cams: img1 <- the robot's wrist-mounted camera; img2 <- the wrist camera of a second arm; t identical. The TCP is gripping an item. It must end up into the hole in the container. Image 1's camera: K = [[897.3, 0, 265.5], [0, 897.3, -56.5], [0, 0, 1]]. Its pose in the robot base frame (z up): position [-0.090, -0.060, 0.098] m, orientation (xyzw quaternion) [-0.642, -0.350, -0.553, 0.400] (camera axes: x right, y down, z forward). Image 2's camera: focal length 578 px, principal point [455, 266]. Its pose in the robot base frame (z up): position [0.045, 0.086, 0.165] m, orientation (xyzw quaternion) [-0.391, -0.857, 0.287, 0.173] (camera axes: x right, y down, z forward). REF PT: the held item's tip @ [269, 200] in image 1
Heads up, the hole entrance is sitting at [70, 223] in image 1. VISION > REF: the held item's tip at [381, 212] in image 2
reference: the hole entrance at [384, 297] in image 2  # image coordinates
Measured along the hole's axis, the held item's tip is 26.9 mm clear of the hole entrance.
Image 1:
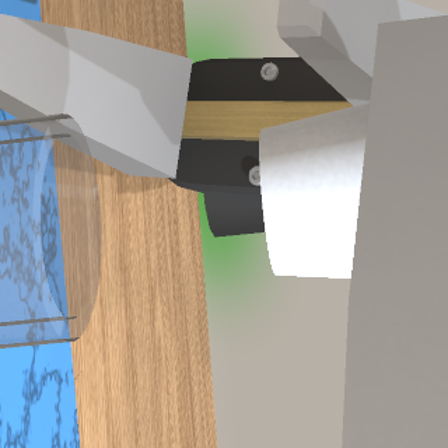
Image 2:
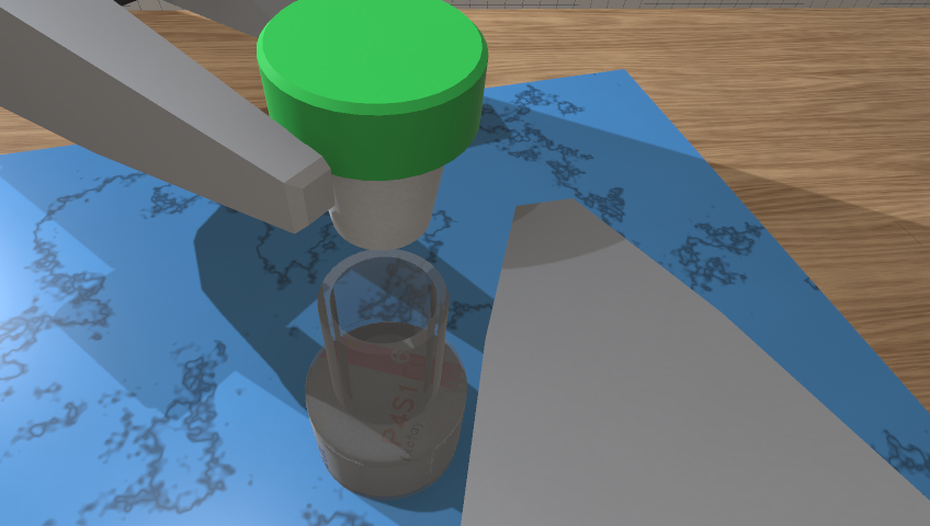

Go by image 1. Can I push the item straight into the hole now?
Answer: Yes. It's lined up and straight, so guide it straight in.
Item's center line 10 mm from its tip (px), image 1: [344, 192]
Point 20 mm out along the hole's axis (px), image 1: [217, 207]
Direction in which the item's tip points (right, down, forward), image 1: [-0.99, 0.12, 0.07]
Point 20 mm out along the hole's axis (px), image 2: [381, 238]
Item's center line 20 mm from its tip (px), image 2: [378, 126]
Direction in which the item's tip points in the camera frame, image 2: [-0.07, 0.62, 0.78]
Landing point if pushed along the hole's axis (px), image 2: [384, 296]
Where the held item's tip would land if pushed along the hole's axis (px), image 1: [70, 221]
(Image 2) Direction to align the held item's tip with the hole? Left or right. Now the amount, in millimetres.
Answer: 0.2 mm left
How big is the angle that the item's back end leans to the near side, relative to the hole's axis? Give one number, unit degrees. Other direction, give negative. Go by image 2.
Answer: 0
